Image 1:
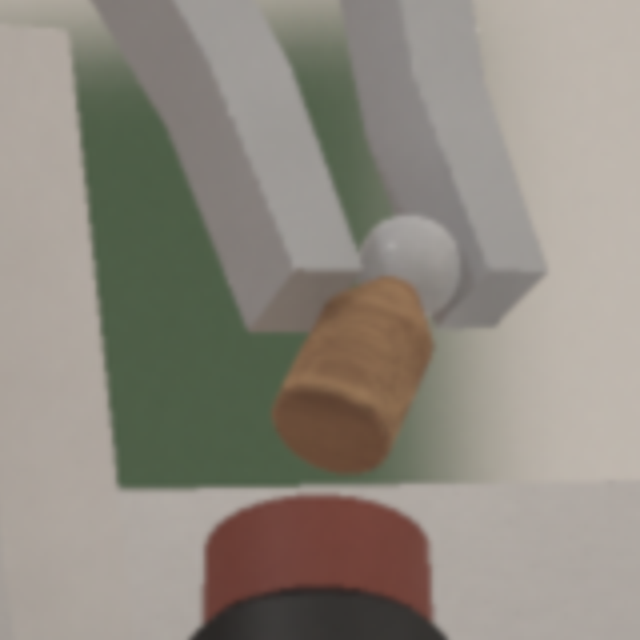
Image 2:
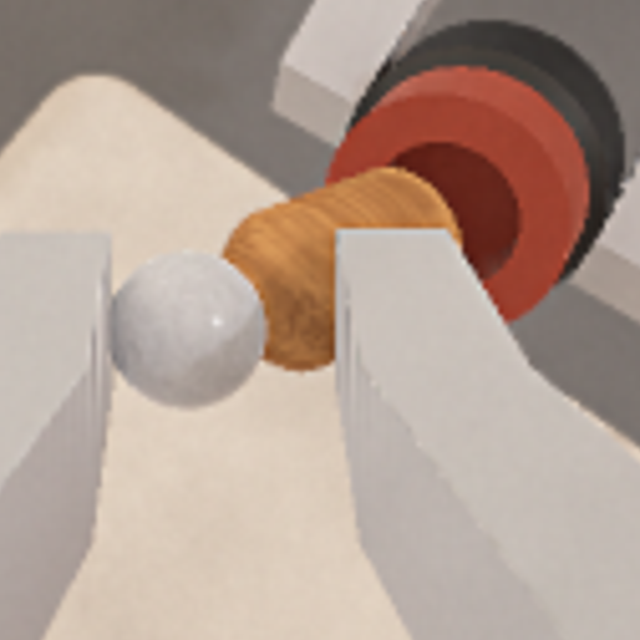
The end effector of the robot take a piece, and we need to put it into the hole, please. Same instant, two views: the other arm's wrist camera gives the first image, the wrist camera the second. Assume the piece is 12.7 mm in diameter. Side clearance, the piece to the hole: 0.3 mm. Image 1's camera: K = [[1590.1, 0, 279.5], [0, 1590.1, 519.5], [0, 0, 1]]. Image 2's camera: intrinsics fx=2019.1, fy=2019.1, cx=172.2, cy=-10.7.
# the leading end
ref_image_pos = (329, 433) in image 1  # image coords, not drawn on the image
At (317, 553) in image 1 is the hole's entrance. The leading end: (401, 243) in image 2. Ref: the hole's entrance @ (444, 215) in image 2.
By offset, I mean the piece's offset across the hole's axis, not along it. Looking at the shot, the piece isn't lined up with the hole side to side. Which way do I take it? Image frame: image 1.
Left
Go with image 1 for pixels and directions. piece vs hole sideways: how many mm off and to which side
1 mm, right
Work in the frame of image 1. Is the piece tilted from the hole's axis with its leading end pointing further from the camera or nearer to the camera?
nearer
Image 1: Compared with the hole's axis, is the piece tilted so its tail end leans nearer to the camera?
no
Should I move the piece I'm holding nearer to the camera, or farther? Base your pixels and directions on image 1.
I should move it farther.
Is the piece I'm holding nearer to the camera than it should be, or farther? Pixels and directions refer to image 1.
It's nearer than it should be.
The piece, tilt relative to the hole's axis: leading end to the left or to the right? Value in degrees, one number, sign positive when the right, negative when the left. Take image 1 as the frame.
-20
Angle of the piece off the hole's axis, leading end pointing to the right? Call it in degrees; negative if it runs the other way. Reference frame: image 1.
-20
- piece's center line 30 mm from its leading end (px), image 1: (418, 247)
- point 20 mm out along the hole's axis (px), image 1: (315, 386)
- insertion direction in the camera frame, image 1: [0.00, 0.86, -0.51]
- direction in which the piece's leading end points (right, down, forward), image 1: [-0.35, 0.73, -0.59]
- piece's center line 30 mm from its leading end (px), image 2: (152, 344)
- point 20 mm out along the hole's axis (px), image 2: (388, 294)
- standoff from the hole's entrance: 13 mm
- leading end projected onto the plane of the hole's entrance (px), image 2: (437, 195)
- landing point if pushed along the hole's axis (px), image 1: (331, 546)
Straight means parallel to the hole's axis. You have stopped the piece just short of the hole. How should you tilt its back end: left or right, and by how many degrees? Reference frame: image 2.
Right, 22°
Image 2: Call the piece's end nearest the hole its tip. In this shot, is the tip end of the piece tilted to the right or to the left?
It's tilted to the right.
